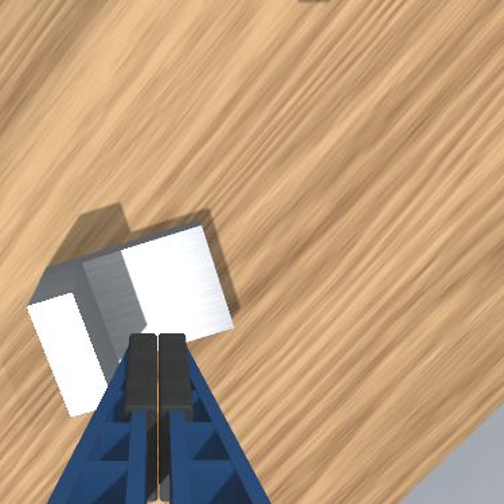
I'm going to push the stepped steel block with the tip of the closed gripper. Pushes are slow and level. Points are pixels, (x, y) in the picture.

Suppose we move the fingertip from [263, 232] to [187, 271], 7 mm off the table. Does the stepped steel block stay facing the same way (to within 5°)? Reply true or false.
true

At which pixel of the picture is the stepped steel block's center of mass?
[111, 315]
